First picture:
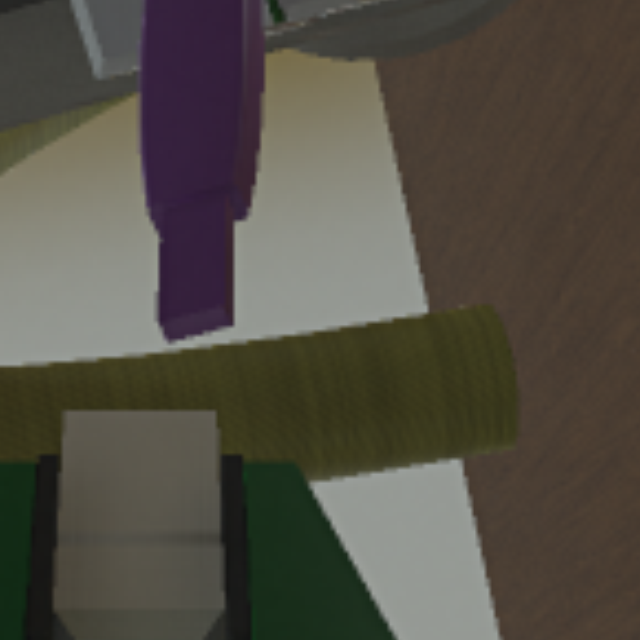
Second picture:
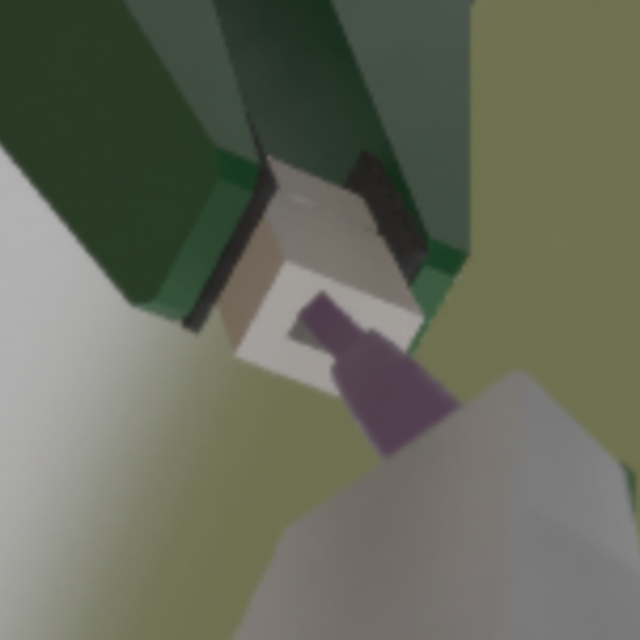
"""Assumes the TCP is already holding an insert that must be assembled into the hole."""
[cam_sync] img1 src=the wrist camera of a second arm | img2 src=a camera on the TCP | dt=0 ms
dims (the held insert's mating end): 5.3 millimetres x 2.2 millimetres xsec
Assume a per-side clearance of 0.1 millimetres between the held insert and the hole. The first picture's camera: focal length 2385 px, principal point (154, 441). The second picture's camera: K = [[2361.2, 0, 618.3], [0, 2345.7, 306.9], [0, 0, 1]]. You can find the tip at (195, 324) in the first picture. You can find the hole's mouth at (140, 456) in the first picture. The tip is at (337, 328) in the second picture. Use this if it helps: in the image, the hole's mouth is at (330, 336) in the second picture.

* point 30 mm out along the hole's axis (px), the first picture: (142, 251)
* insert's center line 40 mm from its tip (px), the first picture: (202, 24)
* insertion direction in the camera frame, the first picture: [0.00, 0.55, -0.83]
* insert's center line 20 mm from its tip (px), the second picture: (422, 423)
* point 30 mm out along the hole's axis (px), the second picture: (425, 557)
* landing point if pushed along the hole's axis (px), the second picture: (307, 260)
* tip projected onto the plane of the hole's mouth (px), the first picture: (197, 404)
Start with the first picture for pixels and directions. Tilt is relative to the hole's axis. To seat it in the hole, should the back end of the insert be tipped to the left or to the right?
left
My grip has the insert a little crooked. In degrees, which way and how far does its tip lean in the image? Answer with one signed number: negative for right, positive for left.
2°
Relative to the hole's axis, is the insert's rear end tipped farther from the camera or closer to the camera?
closer
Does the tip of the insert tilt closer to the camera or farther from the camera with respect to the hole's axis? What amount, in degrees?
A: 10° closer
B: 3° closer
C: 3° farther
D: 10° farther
D
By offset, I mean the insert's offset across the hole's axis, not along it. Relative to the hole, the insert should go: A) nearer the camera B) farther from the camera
B
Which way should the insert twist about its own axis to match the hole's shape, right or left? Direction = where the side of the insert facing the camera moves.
right
